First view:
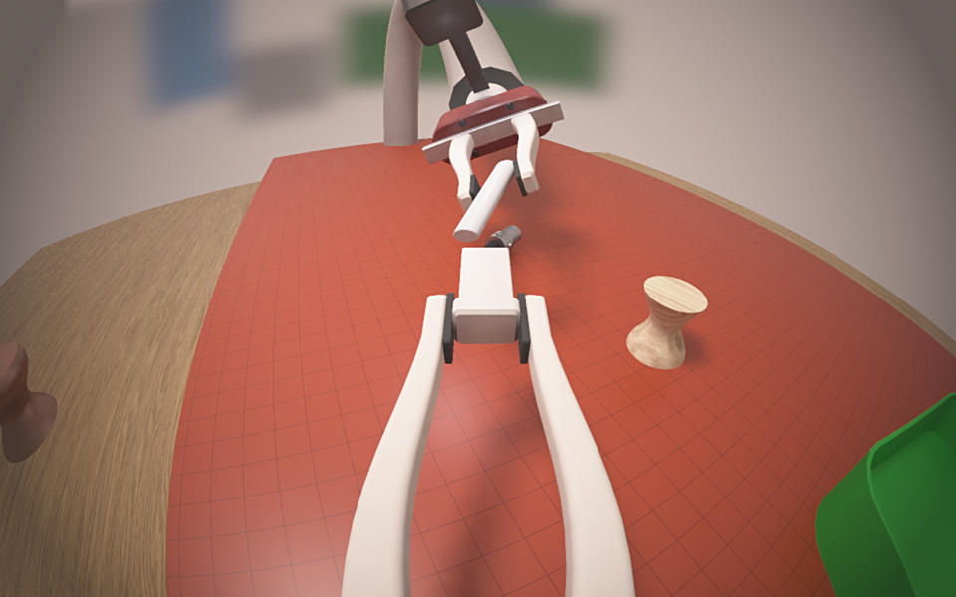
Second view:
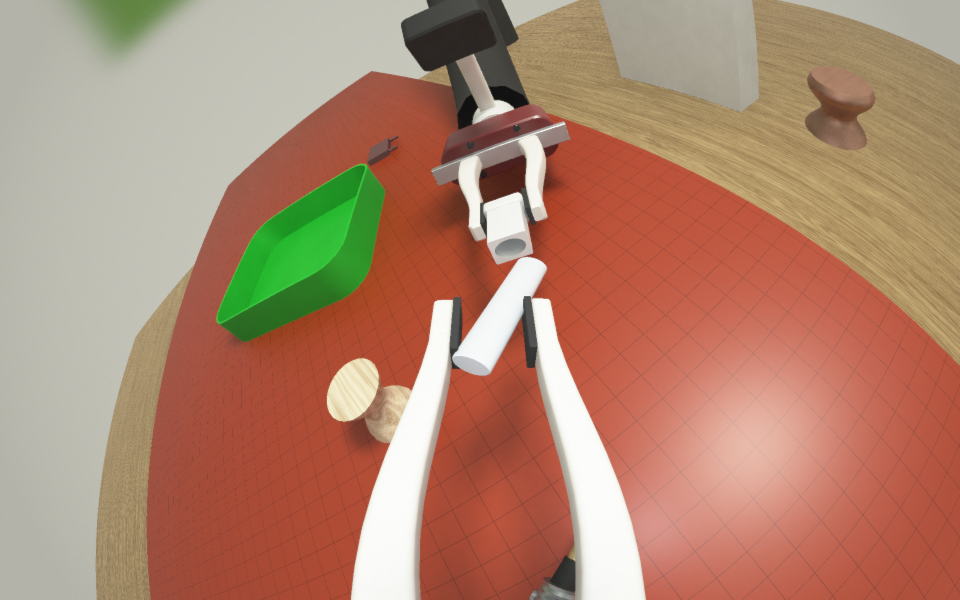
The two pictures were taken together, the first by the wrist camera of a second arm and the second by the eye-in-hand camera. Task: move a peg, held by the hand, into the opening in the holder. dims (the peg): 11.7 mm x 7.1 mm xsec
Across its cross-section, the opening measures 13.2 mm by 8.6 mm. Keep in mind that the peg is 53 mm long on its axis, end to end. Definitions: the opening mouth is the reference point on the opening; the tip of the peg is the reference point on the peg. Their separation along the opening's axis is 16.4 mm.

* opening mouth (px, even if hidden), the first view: [485, 261]
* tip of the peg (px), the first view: [465, 235]
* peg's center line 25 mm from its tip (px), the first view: [487, 199]
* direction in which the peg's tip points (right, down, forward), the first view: [-0.36, 0.75, -0.56]
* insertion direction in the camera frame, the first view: [0.00, 0.66, -0.75]
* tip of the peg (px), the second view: [532, 265]
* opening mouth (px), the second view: [510, 248]
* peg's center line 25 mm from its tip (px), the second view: [508, 304]
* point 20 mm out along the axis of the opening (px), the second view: [513, 278]
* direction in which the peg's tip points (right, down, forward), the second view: [0.41, -0.56, 0.72]
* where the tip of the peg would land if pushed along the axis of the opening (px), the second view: [527, 241]
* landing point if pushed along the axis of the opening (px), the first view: [463, 260]
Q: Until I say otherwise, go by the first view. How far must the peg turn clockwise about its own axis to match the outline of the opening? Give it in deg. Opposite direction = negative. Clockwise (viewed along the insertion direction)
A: -21
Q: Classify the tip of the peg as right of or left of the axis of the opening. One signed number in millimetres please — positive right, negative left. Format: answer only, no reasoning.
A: -8
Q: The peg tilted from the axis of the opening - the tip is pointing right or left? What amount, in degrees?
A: 21° left
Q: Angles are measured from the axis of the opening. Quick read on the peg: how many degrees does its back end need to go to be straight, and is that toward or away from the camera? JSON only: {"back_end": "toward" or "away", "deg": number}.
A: {"back_end": "away", "deg": 13}
